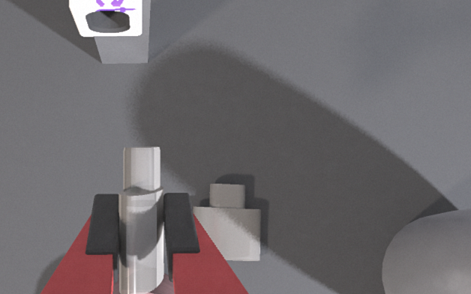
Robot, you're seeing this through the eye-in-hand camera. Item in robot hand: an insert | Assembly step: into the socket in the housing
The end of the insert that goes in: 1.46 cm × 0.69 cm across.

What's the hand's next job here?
Swing the insert's rear end 5° closer to the camera, pivoting on its leading end. Turn it 11° clockwise, as seen from its rear end. Shift the insert 6.9 mm left and 15.4 mm closer to the camera. Then push it straight in.
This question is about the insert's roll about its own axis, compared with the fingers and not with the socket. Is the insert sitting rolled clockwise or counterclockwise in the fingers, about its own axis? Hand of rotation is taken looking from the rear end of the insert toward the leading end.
Counterclockwise
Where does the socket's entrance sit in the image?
(108,22)
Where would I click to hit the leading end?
(142,147)
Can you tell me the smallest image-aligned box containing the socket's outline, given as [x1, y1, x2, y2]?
[89, 11, 126, 32]
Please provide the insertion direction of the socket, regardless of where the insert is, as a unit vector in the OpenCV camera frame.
[-0.02, -1.00, 0.10]
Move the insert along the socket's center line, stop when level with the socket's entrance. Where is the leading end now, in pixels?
(140,41)
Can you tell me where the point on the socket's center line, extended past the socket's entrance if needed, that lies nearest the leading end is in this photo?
(109,141)
